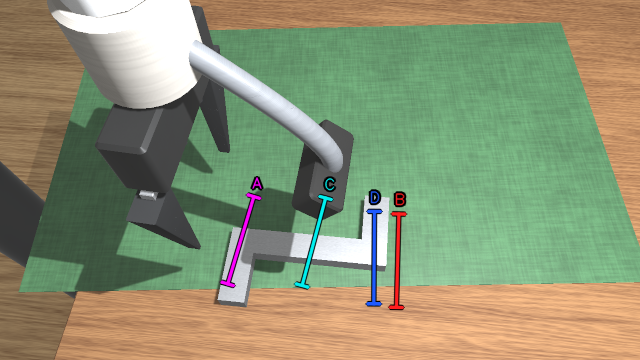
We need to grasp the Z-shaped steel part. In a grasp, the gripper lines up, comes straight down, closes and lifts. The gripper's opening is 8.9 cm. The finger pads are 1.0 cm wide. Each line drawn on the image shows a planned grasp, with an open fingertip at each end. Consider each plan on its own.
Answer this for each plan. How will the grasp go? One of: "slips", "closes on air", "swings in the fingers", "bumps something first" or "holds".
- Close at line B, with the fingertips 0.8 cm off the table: closes on air
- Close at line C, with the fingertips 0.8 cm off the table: holds
